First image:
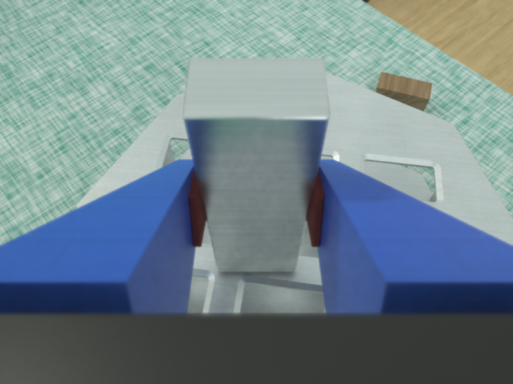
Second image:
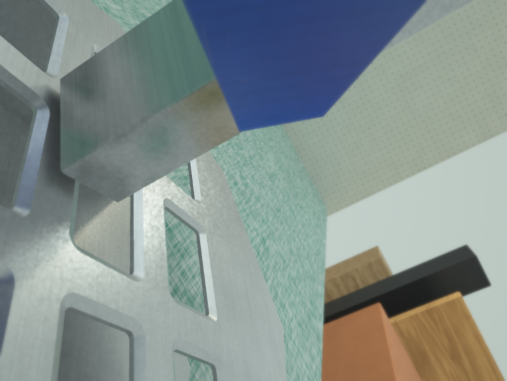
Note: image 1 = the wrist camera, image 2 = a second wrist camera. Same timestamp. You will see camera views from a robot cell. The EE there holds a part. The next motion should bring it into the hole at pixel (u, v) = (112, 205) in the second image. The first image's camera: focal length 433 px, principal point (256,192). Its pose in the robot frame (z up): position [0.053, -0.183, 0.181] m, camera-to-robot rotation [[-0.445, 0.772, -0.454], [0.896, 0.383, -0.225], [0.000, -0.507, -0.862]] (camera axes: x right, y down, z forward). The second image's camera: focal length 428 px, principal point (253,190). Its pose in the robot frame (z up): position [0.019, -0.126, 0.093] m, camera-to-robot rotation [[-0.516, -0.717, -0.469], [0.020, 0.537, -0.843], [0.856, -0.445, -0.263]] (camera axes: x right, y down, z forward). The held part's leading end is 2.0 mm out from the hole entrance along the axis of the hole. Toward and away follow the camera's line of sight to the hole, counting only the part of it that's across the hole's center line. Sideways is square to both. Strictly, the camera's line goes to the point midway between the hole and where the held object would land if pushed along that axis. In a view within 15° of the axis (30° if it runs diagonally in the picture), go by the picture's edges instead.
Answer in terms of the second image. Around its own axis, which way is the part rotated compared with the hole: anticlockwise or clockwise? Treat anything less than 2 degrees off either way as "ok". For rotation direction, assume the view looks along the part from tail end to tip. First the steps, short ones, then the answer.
Across its tip, its midline runs from (59,120) to (114,156)
Matched to the hole, that would run from (59,117) to (114,160)
So it's rolled about 8° anticlockwise
Final answer: Anticlockwise

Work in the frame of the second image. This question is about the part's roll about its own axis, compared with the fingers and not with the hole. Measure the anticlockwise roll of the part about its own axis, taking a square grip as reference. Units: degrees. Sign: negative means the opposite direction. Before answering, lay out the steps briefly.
Across its tip, its midline runs from (59,120) to (114,156)
Square in the fingers, that would run from (59,120) to (114,156)
So it's rolled about 0°
Final answer: 0

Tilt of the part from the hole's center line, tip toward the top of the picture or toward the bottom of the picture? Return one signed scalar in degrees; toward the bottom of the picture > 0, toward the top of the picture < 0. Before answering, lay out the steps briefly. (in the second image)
Tip at (88,139)
20 mm back along its center line: (164,92)
If it were straight, that would be at (164,92)
The difference has a component of 0.0 px toward the top of the picture
At about 5.23 px/mm, that's 0.0 / 5.23 = 0.0 mm
Its tail end leans asin(0.0 / 20) = 0° that way
Final answer: 0
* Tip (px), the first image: (256,250)
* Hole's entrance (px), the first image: (291,231)
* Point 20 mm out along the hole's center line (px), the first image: (295,204)
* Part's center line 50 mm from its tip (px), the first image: (256,169)
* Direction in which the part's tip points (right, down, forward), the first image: [0.00, 0.51, 0.86]
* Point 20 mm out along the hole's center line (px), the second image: (189,161)
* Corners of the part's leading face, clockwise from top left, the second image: (59,77), (110,115), (118,204), (59,172)
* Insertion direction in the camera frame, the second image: [-0.86, 0.45, 0.26]
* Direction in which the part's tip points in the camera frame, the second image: [-0.86, 0.45, 0.26]
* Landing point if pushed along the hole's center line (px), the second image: (81,144)
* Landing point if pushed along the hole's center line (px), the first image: (256,252)

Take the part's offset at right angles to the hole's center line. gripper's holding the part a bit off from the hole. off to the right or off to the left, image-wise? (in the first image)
to the left

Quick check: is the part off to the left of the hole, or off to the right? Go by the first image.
It's off to the left.
